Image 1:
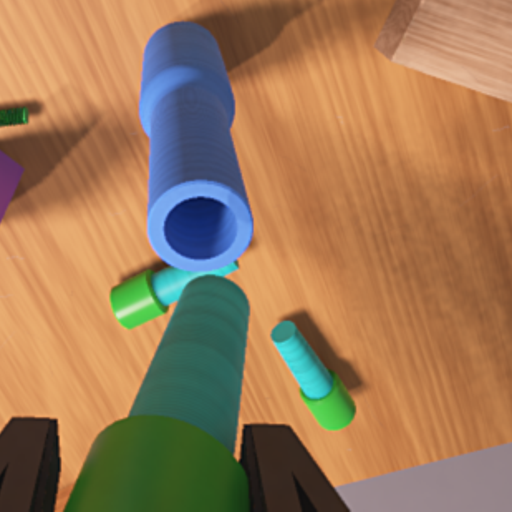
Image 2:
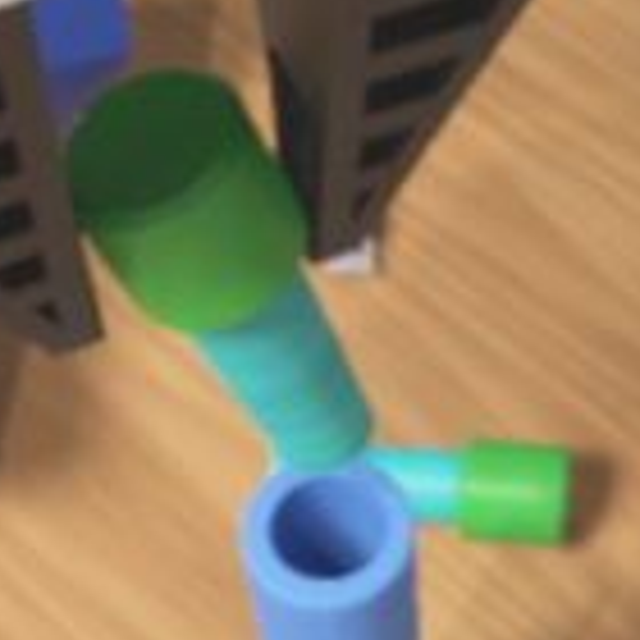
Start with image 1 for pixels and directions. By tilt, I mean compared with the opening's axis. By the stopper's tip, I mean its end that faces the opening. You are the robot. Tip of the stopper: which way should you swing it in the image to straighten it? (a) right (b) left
b
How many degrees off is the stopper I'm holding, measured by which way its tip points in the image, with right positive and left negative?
13°
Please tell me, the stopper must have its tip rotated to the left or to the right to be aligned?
To the left.
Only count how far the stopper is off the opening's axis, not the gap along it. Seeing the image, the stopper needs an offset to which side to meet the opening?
The left
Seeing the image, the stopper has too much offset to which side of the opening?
The right
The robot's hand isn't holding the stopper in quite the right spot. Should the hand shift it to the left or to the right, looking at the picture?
It should shift it to the left.
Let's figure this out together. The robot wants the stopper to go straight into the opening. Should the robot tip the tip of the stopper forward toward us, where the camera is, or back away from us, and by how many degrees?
Forward toward us, 7 degrees.
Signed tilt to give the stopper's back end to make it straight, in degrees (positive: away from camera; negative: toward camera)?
+7°
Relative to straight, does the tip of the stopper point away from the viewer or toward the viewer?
away
